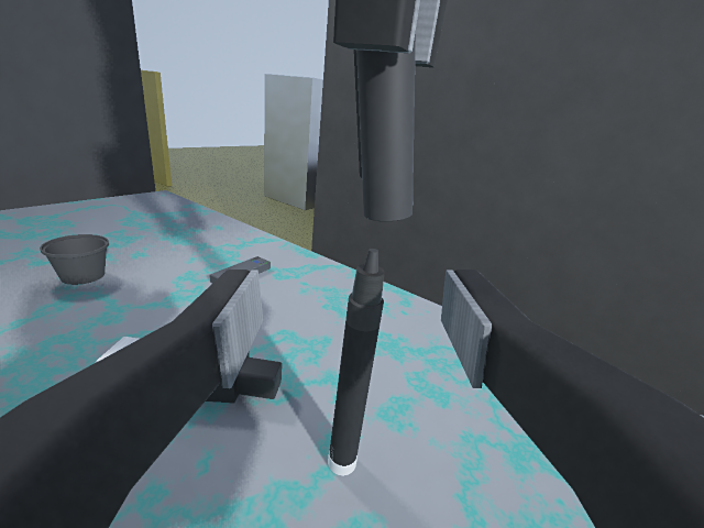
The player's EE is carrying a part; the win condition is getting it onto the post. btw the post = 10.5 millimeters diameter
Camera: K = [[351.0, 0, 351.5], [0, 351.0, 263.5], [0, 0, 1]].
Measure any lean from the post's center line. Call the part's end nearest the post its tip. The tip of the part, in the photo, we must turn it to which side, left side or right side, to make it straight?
left
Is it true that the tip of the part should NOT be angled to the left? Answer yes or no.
no
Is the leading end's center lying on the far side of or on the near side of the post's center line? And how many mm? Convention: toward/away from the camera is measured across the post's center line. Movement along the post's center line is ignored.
far side, 3.1 mm
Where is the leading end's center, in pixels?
(387, 214)
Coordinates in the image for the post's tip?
(373, 250)
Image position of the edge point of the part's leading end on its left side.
(363, 214)
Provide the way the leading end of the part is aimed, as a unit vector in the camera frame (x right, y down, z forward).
[0.06, 0.91, 0.42]
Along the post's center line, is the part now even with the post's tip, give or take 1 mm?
no
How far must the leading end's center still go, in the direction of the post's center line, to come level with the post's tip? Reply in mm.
11.7 mm
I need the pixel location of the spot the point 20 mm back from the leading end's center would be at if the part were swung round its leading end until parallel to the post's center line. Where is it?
(398, 149)
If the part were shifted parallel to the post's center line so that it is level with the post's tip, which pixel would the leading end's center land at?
(382, 248)
